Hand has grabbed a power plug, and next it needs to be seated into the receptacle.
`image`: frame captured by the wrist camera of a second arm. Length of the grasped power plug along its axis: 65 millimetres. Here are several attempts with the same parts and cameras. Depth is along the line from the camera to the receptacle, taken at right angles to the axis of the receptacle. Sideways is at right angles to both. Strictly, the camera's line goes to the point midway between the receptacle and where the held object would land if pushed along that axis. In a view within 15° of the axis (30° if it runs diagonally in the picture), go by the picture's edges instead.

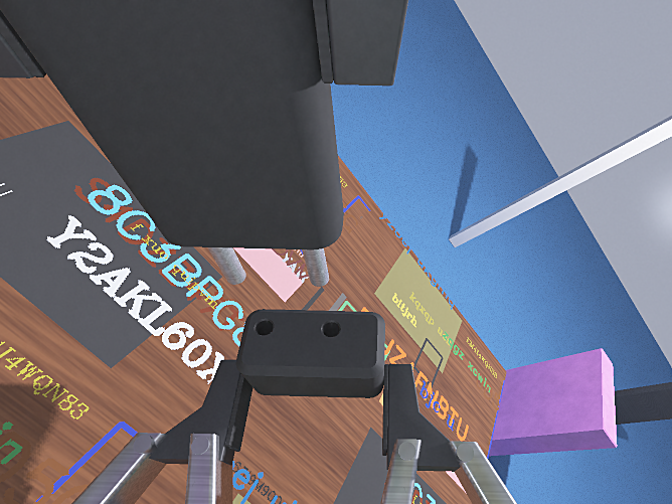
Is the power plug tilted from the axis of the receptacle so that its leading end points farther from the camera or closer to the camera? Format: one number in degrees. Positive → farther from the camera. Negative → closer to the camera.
0.0
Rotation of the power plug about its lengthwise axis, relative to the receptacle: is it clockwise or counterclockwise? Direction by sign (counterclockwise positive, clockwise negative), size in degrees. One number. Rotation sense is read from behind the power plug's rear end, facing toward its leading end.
0.0
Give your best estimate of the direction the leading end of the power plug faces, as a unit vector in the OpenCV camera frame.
[-0.01, 0.52, 0.86]
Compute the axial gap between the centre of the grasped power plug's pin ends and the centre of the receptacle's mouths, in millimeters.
24.5

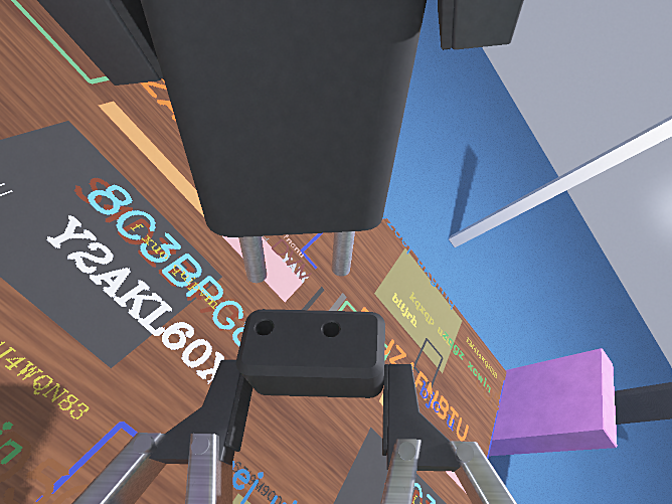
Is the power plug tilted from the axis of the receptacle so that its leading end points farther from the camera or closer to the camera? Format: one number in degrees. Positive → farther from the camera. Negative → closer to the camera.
-1.3
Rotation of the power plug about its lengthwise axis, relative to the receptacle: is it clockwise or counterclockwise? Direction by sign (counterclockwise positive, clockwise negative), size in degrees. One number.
13.8
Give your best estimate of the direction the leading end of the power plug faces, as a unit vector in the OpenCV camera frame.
[-0.15, 0.58, 0.80]
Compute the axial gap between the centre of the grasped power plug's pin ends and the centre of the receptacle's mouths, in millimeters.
24.3

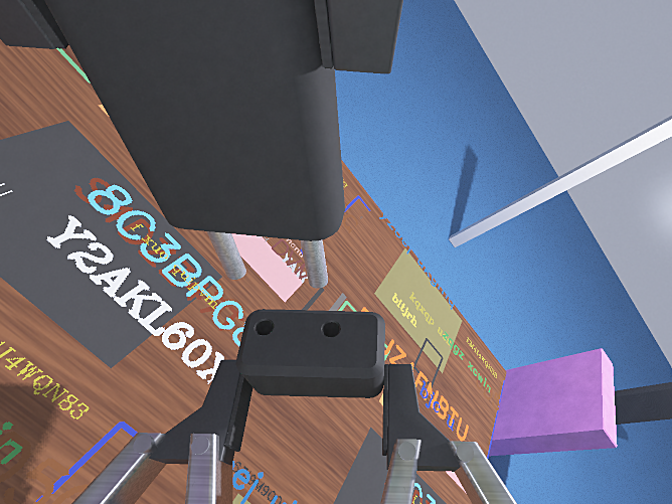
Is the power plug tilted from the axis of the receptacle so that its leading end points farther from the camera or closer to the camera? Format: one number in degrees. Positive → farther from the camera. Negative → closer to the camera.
-5.5
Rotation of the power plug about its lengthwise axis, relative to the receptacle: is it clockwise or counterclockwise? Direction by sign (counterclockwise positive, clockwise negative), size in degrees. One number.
-5.6
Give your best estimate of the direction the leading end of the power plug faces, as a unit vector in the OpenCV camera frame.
[-0.01, 0.61, 0.79]
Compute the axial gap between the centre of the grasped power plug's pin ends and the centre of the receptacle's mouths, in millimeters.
25.1

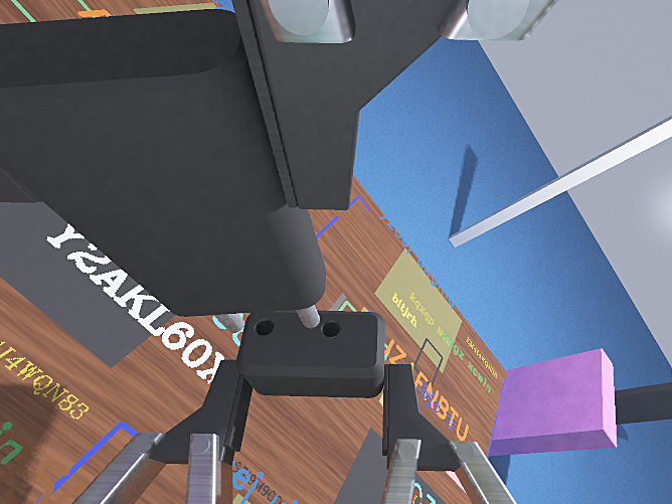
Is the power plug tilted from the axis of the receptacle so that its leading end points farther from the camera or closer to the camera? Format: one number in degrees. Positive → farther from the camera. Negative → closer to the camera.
1.2
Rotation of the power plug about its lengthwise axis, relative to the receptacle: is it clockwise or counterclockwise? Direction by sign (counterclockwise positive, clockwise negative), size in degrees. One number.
4.2
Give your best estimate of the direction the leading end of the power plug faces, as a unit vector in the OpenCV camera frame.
[0.04, 0.47, 0.88]
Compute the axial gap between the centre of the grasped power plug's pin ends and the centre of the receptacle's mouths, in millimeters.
11.6

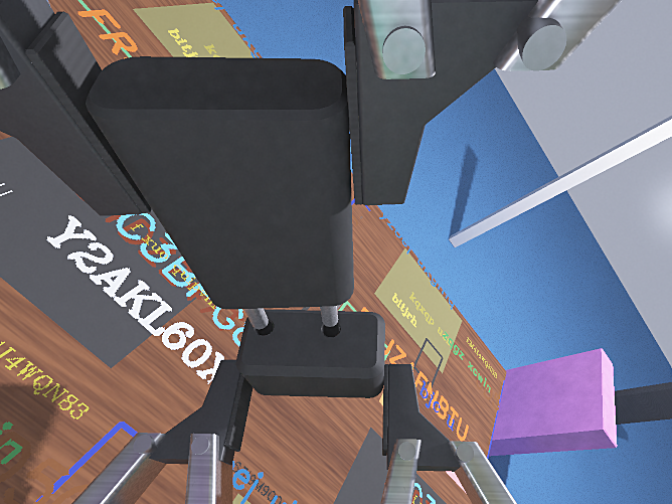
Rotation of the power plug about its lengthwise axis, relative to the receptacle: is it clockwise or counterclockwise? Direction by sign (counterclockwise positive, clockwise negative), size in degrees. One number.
4.9
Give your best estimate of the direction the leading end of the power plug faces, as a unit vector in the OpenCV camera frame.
[-0.04, 0.52, 0.85]
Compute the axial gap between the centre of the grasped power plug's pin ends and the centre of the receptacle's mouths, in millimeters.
3.7

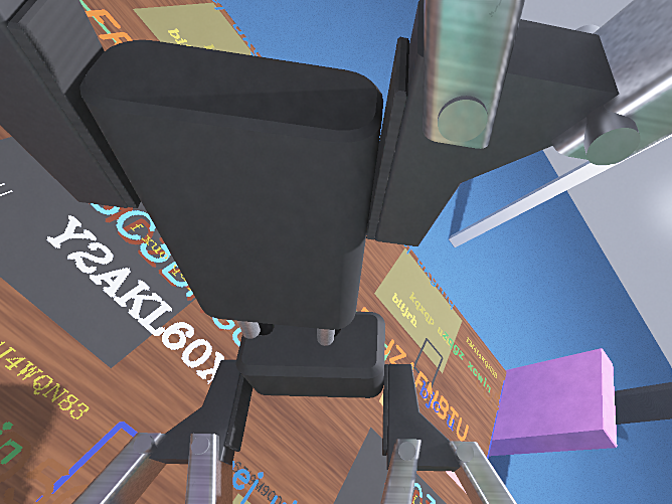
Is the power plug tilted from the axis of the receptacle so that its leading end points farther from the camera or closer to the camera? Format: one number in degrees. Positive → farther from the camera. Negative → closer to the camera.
3.2
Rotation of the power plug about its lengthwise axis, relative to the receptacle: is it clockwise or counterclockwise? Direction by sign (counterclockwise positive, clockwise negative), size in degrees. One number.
-1.4
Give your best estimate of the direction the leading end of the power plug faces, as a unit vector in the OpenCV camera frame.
[-0.12, 0.51, 0.85]
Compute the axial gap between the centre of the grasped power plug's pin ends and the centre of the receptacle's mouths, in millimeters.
7.6

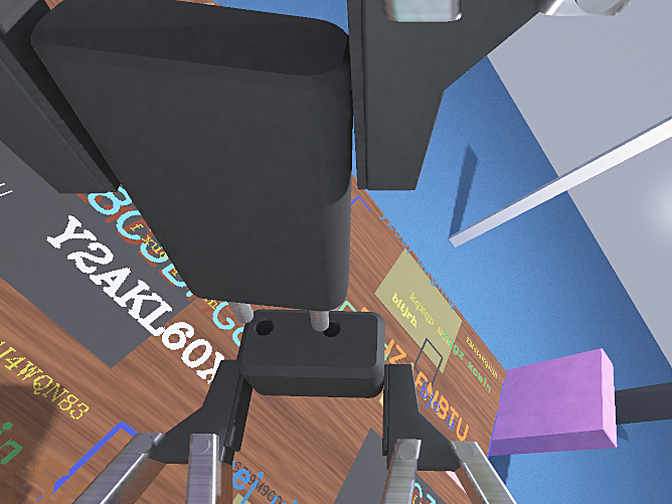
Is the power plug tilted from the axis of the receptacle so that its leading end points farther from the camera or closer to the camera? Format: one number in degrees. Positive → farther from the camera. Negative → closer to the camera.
2.2
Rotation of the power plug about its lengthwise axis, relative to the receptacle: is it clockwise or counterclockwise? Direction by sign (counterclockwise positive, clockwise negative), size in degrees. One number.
-2.9
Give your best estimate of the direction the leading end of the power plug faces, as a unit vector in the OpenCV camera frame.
[-0.08, 0.51, 0.86]
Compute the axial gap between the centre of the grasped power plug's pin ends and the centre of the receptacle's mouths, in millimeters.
11.6

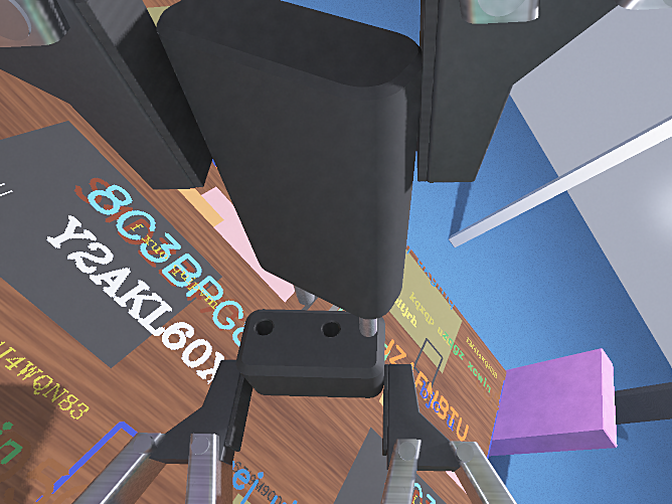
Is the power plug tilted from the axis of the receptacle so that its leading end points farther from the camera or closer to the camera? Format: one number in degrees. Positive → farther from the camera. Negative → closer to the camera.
0.0
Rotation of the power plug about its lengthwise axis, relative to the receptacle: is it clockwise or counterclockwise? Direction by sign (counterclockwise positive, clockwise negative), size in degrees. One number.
-27.5
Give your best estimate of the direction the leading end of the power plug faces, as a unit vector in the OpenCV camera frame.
[-0.01, 0.52, 0.86]
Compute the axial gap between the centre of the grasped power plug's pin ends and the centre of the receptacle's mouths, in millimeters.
10.2
